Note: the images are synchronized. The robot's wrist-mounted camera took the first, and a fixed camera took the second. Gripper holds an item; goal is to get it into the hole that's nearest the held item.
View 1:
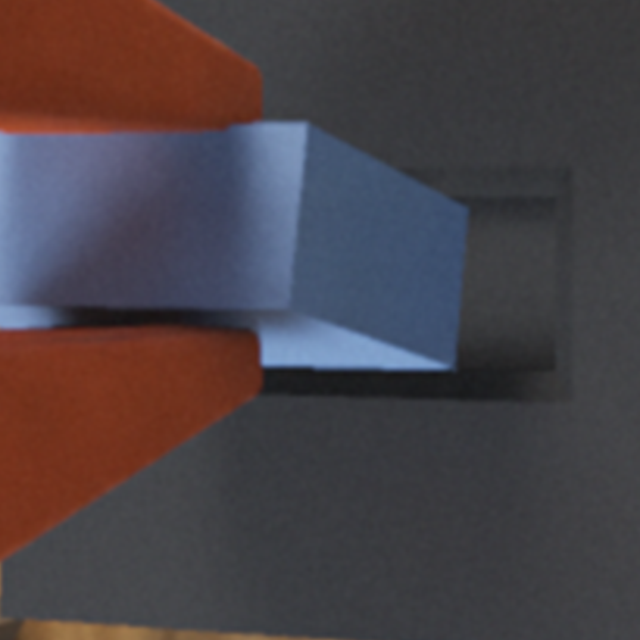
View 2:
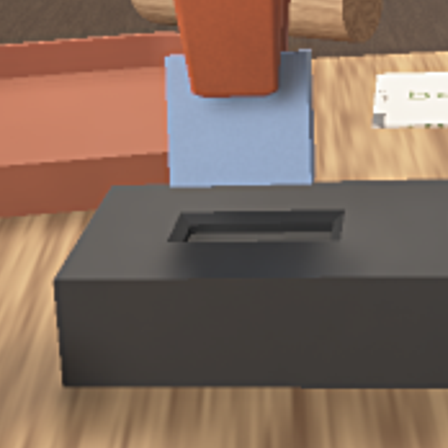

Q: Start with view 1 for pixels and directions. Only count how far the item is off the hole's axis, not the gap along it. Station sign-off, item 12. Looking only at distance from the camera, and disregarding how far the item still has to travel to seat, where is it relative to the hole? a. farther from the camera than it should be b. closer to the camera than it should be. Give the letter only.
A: a
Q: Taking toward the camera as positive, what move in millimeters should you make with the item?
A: 1.9 mm
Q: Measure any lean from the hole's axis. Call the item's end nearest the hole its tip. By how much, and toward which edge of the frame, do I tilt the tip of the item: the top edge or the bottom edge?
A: 11.8° toward the top edge
